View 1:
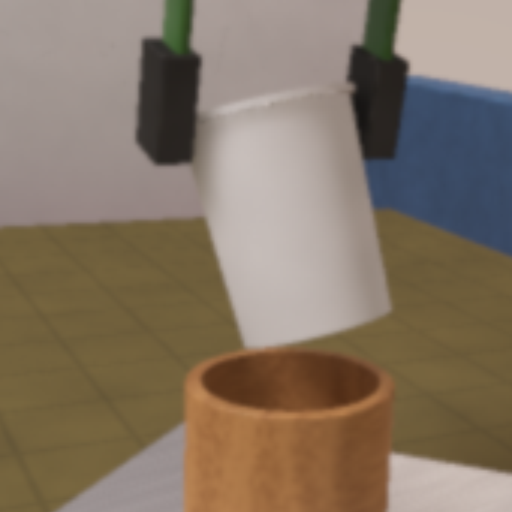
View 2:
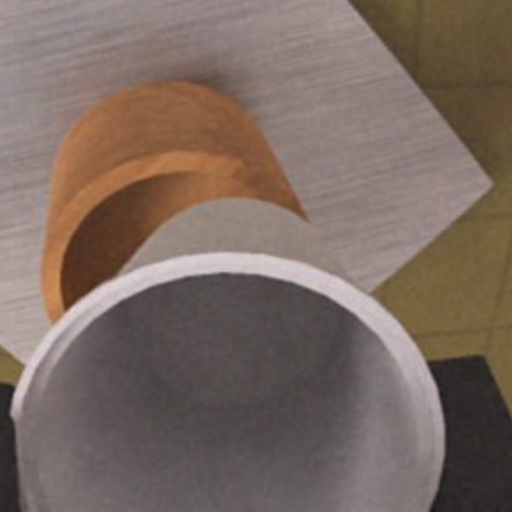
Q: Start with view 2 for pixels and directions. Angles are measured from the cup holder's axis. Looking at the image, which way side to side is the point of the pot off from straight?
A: Right

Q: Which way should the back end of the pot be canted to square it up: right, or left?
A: It should be canted right.

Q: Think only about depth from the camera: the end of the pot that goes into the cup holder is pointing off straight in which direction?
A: Away from the camera

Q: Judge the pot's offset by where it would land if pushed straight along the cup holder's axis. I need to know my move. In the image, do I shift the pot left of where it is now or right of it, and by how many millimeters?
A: Left of it, 8 mm

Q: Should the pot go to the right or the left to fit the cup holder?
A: It should go to the left.

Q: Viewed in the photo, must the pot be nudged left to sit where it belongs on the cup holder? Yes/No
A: Yes
